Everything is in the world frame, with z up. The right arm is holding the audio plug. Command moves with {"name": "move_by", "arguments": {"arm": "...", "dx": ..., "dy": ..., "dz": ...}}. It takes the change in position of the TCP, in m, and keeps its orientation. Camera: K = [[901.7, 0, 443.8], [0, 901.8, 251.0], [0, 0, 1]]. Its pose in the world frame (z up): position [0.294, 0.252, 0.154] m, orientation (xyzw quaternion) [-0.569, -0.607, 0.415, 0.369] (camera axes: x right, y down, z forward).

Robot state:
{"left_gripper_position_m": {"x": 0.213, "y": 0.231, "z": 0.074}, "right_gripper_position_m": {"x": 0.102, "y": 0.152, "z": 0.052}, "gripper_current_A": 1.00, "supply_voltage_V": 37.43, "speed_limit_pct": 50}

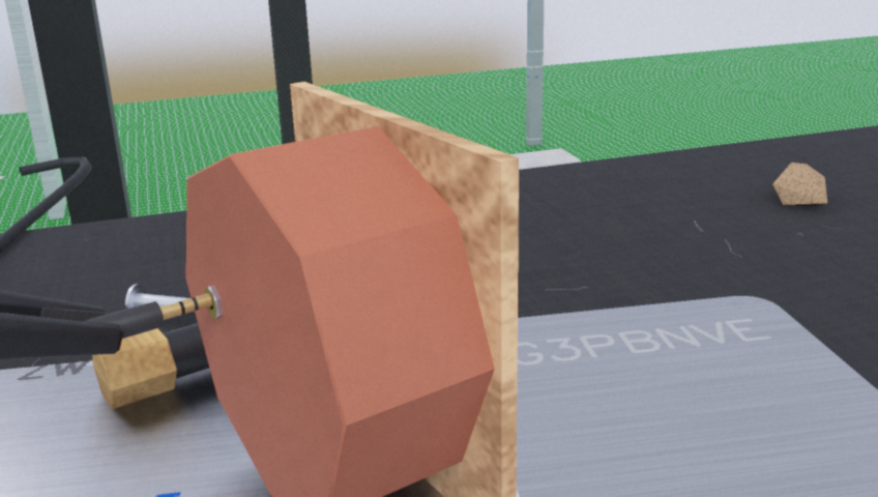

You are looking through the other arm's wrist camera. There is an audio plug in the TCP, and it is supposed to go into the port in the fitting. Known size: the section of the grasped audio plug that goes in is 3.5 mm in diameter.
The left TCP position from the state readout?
{"x": 0.213, "y": 0.231, "z": 0.074}

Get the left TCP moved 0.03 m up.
{"name": "move_by", "arguments": {"arm": "left", "dx": 0.000, "dy": 0.000, "dz": 0.030}}

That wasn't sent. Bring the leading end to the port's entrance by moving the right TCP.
{"name": "move_by", "arguments": {"arm": "right", "dx": -0.001, "dy": -0.001, "dz": -0.002}}
